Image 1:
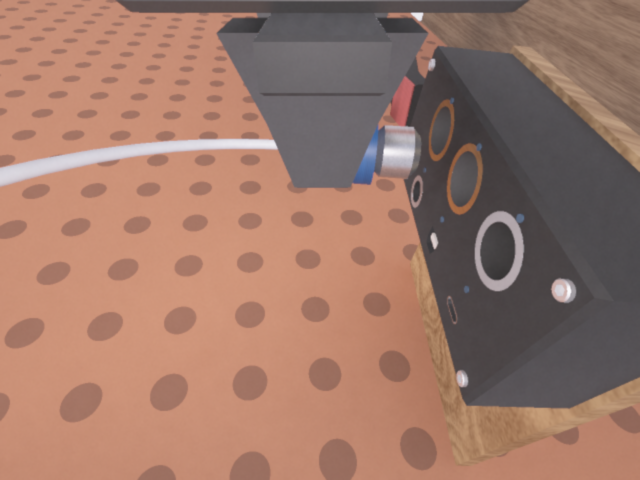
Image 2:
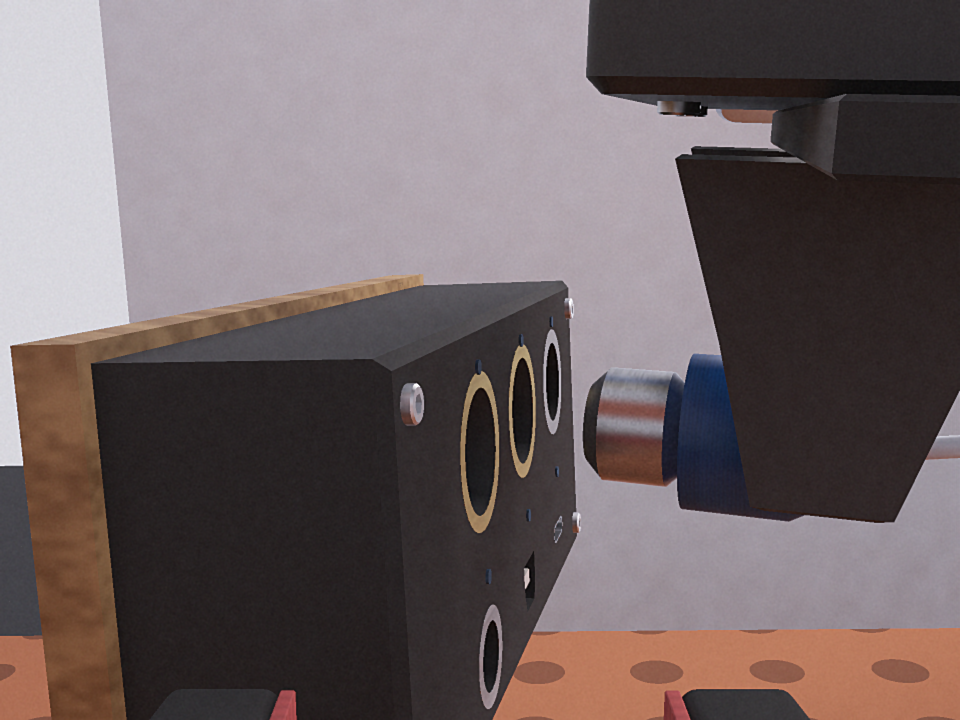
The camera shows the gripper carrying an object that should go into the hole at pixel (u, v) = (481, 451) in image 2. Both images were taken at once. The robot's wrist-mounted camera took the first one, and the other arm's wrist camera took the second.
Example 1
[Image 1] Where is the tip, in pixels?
[416, 154]
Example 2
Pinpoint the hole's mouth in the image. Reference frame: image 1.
[440, 131]
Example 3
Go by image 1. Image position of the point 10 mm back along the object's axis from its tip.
[385, 151]
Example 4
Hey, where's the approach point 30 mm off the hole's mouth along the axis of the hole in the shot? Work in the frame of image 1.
[359, 123]
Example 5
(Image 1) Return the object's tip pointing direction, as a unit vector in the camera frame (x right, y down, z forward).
[1.00, 0.08, -0.05]
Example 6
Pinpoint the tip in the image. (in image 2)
[591, 422]
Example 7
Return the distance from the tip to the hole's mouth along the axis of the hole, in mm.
12.5
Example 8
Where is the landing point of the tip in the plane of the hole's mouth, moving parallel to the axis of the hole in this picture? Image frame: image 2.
[508, 422]
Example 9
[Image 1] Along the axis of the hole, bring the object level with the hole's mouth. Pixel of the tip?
[453, 157]
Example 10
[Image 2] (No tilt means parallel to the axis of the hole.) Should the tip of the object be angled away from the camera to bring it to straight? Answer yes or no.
no
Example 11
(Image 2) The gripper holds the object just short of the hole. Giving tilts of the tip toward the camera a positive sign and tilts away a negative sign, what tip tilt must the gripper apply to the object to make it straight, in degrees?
+4°
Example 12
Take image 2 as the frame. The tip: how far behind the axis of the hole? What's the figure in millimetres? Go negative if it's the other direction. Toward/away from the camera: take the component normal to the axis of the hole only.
+16.8
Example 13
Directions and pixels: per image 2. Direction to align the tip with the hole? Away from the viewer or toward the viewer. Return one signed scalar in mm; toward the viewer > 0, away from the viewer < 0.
+16.8
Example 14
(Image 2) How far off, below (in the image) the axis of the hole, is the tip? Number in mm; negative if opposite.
-4.1
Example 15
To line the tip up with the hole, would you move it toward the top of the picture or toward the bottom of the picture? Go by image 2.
down
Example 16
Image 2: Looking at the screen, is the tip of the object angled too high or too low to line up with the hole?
Too high
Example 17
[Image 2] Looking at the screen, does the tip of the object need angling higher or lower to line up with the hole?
Lower
